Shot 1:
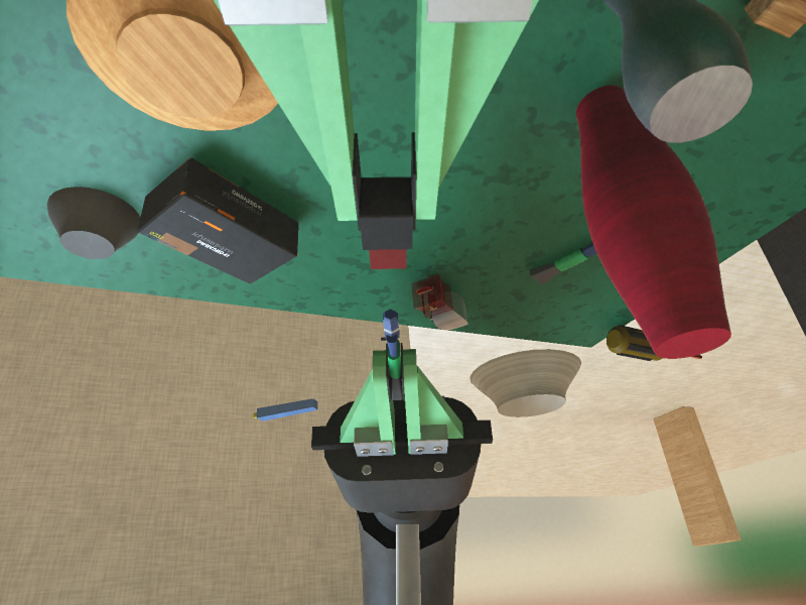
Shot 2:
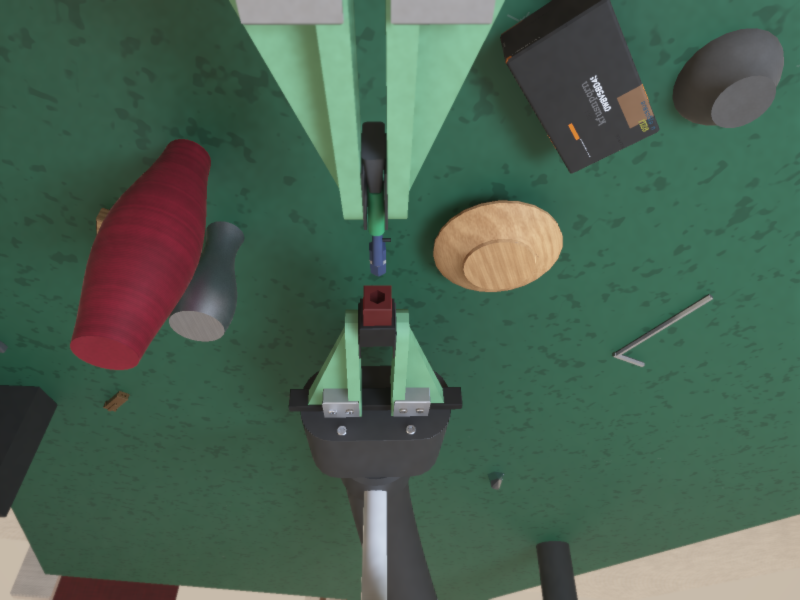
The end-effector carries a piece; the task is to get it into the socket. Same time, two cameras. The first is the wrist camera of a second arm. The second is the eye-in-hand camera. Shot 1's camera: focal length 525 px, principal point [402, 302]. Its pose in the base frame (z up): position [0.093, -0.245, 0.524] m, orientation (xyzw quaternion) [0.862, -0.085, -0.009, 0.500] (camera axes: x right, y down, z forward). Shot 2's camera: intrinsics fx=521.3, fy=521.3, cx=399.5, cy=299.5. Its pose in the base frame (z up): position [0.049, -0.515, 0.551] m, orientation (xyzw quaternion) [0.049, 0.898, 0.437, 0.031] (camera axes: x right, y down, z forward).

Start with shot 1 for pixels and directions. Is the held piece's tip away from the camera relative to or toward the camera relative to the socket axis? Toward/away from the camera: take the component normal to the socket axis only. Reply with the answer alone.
Toward
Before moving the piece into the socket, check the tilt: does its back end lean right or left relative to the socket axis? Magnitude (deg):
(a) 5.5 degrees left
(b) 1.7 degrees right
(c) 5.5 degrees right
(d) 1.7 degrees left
b
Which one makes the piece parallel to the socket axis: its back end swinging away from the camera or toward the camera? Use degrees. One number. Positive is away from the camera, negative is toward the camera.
+1.5
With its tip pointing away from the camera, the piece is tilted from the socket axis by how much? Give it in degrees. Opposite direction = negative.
+1.5
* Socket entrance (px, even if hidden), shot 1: [388, 254]
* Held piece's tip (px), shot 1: [390, 314]
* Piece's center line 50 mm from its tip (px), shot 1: [396, 382]
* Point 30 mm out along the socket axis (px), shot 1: [390, 309]
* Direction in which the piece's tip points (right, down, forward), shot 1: [-0.03, -0.57, -0.82]
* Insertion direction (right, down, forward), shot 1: [0.00, -0.55, -0.84]
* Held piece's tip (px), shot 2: [378, 271]
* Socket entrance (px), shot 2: [377, 297]
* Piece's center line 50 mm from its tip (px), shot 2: [373, 146]
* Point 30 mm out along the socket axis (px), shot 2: [378, 241]
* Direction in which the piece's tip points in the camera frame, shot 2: [-0.01, 0.55, 0.83]
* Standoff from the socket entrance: 22.9 mm
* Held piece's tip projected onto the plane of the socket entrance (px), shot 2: [377, 311]
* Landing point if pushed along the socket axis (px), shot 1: [388, 271]
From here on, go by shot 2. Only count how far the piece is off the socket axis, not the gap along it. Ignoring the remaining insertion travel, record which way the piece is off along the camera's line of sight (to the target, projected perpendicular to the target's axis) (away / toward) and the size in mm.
Toward, 6.2 mm
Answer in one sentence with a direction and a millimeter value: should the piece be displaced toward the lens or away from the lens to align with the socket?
It should be displaced 6.2 mm away from the lens.
